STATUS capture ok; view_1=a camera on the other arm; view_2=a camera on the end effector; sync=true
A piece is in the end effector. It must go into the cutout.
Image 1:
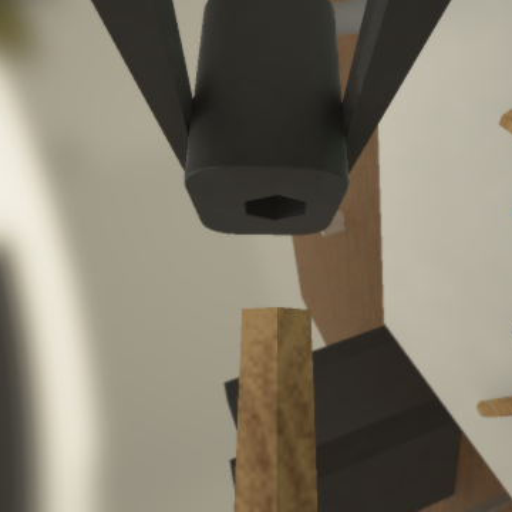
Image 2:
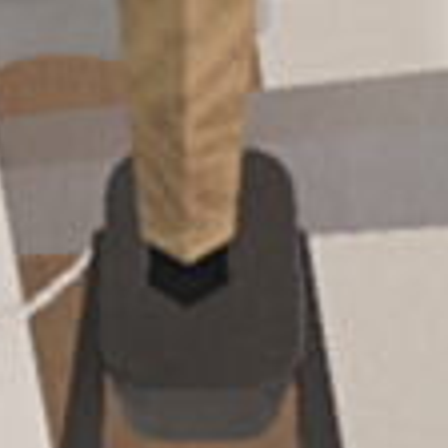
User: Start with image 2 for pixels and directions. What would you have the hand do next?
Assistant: It's lined up and straight, so push it straight in.
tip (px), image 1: (275, 311)
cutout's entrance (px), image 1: (276, 209)
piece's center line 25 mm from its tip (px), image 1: (275, 471)
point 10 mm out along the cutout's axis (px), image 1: (276, 255)
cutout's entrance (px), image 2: (187, 258)
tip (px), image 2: (186, 211)
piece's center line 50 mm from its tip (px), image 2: (186, 37)
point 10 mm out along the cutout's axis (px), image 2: (186, 237)
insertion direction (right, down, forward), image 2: [0.02, 0.54, 0.84]
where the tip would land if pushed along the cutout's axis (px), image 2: (187, 258)
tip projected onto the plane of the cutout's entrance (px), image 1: (276, 209)
